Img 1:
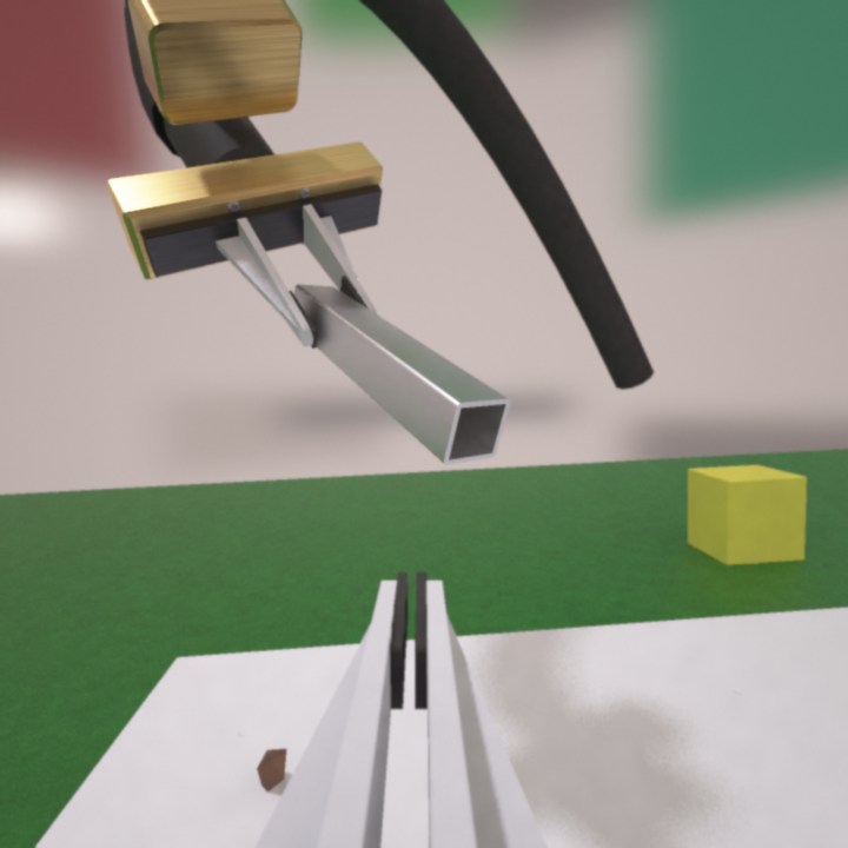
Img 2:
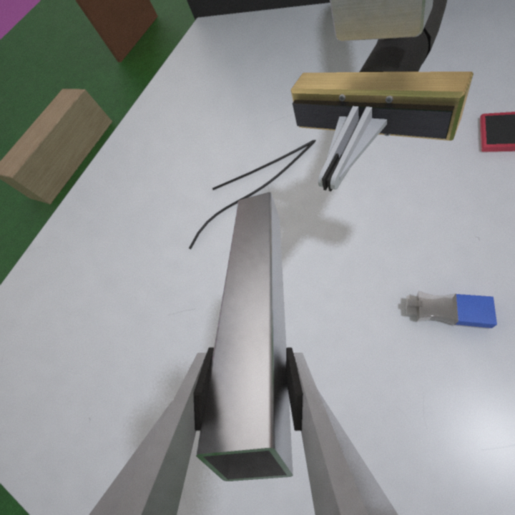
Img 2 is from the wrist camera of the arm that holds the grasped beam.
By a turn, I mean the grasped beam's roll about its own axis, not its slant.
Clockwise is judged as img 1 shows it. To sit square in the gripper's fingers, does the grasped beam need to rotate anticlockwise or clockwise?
Anticlockwise
